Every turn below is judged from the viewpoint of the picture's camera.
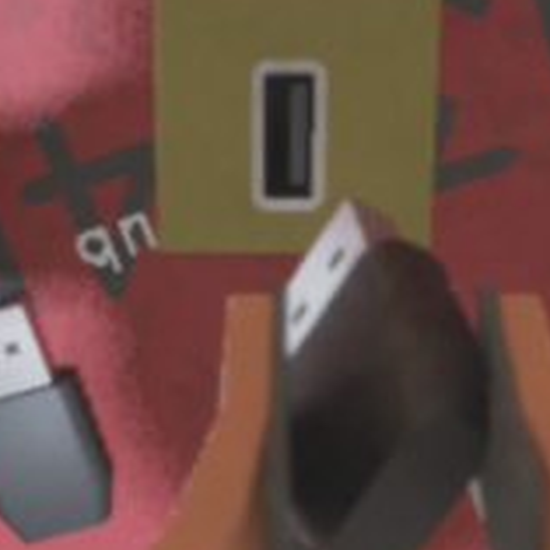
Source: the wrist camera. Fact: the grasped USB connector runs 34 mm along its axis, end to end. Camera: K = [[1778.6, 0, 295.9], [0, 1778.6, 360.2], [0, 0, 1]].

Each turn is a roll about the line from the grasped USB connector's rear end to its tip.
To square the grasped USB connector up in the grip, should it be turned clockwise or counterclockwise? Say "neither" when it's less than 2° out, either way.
Counterclockwise
